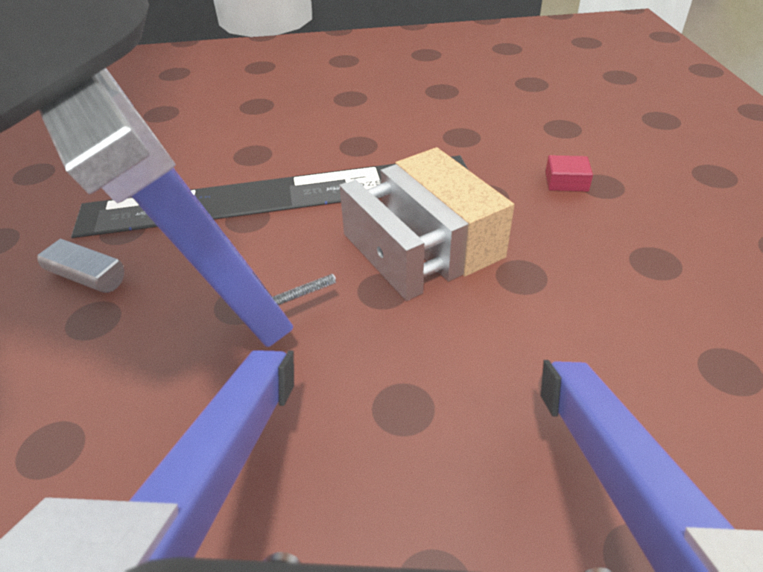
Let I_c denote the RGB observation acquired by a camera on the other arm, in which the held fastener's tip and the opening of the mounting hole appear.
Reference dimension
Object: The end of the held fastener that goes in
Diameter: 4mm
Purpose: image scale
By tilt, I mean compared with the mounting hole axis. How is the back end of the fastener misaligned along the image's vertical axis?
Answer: Tilted up
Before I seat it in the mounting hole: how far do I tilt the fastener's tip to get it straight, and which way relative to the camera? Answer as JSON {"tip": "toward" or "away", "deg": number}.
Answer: {"tip": "toward", "deg": 4}
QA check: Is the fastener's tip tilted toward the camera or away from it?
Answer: The tip is tilted 4° away from the camera.
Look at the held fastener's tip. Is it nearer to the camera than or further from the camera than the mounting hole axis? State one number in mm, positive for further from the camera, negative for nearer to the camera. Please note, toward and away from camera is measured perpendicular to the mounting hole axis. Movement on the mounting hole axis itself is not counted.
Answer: -1
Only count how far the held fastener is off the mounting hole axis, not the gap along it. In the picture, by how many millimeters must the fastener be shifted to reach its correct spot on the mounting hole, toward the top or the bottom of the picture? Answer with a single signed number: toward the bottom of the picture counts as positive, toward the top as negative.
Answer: -2 mm
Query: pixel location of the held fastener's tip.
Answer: [333, 278]
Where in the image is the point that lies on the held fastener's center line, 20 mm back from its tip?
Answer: [283, 297]
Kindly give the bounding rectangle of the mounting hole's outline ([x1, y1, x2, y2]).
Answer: [377, 246, 383, 257]
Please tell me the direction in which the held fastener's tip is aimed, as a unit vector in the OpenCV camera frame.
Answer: [0.83, -0.34, 0.44]
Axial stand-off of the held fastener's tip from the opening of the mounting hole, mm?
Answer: 21 mm
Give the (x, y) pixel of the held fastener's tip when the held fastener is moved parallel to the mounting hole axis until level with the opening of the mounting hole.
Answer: [383, 257]
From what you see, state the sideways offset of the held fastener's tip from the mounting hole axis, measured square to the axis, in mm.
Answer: 3 mm
